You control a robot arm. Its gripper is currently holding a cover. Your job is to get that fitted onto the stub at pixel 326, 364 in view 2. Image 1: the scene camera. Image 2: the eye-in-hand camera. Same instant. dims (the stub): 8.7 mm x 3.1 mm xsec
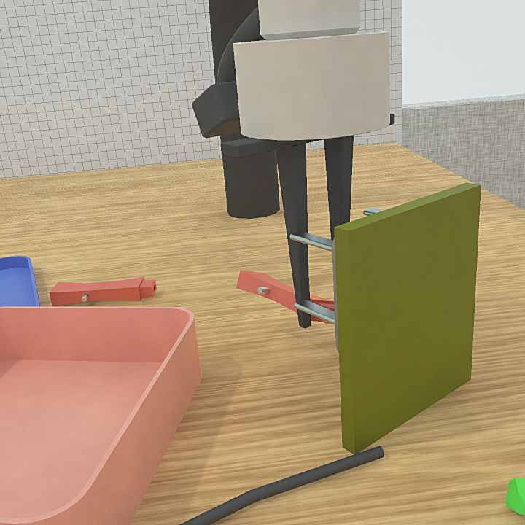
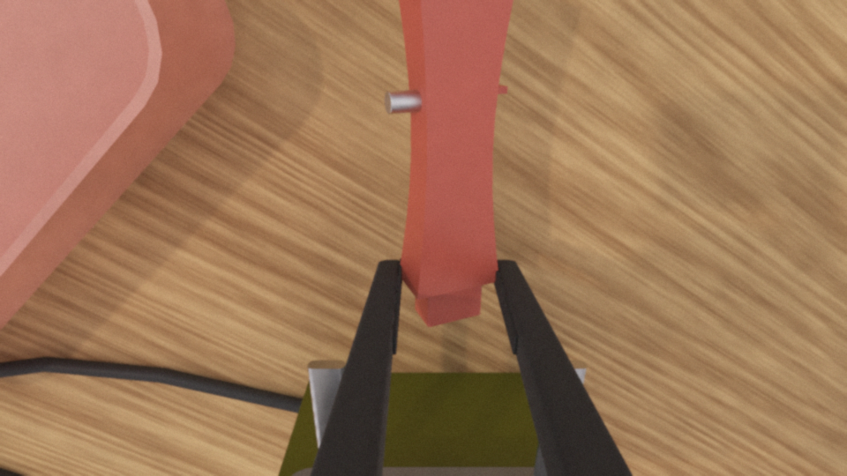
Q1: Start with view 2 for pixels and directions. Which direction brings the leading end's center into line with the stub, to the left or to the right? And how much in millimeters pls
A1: Left, 30.2 mm
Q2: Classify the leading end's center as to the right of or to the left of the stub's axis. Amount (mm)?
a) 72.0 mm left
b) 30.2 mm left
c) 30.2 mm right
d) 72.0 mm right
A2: c
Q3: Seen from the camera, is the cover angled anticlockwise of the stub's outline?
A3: Yes
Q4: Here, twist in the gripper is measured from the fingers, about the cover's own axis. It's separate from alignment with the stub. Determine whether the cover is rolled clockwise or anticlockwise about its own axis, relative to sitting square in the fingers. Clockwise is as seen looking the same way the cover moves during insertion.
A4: Anticlockwise
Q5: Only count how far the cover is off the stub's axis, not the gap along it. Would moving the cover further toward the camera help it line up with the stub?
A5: Yes
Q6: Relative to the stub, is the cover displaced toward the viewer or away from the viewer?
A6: Away from the viewer
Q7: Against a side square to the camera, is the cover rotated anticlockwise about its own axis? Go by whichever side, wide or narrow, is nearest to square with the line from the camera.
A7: Yes
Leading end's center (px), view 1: (336, 316)
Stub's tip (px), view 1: (300, 303)
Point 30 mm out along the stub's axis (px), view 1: (266, 289)
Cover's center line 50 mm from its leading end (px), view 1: (281, 293)
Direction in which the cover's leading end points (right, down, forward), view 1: [0.63, 0.23, -0.74]
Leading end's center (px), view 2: (447, 312)
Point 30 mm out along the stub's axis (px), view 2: (313, 247)
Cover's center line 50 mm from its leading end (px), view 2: (452, 121)
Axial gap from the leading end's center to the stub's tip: 2.0 mm
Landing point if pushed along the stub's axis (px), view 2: (447, 318)
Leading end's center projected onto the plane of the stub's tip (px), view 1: (338, 317)
